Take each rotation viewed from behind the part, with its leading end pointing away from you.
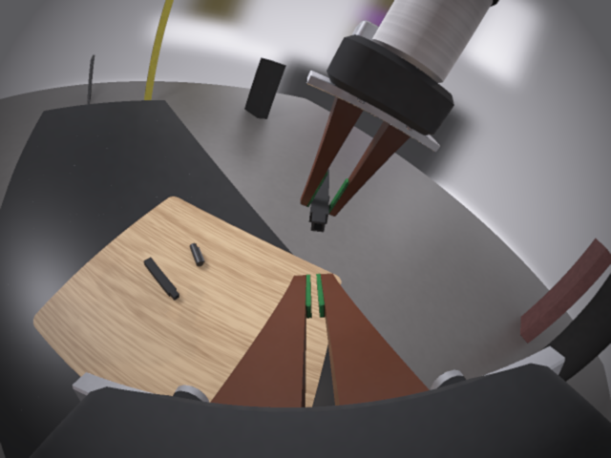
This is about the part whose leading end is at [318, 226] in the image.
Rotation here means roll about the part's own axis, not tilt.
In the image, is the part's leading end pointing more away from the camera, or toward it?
Toward

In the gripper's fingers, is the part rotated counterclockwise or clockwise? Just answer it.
Clockwise
